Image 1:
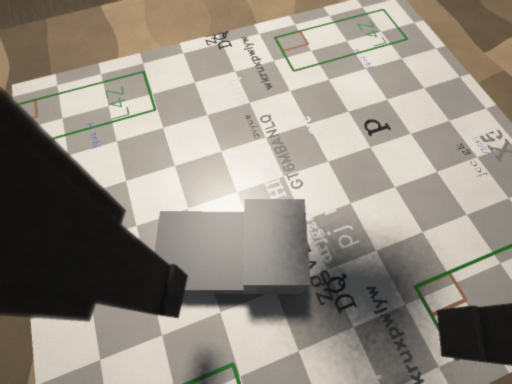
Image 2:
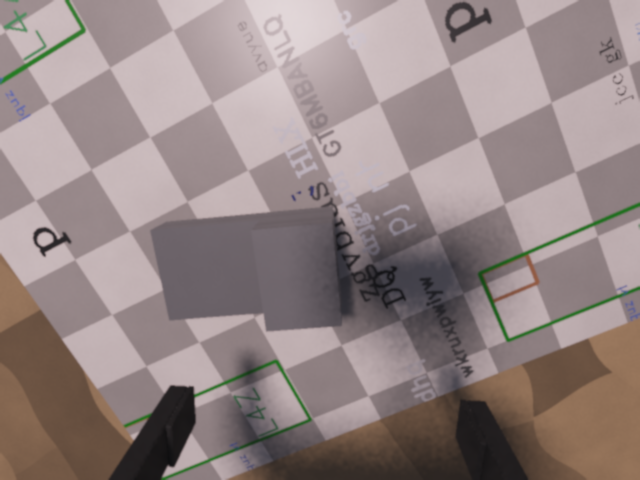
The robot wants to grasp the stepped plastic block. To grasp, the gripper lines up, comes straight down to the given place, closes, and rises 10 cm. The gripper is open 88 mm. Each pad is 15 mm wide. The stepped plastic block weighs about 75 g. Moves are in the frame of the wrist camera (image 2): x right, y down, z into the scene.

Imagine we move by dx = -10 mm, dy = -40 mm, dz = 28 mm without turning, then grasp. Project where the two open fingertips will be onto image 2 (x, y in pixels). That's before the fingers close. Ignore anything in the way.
(191, 278) and (408, 288)

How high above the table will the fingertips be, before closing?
32 mm

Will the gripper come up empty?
No.
